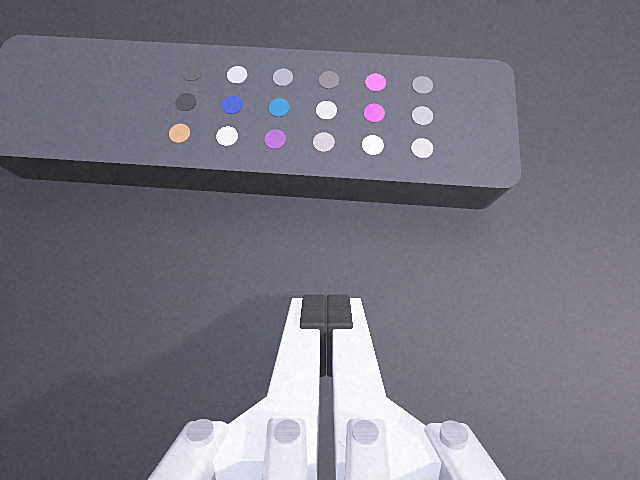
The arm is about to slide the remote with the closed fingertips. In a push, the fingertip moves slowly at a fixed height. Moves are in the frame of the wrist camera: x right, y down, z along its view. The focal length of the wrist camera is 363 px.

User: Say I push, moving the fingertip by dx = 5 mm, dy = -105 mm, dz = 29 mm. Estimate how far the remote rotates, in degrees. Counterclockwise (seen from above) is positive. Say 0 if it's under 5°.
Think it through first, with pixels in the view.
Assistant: The push goes from (326, 319) to (337, 27).
In the view, it goes mostly up.
The center of mass is at (249, 122). Projected to the push's height, it's at (247, 116).
The push's line passes right of the center of mass.
Pushing up, right of the center of mass, turns it counterclockwise.
Answer: 40
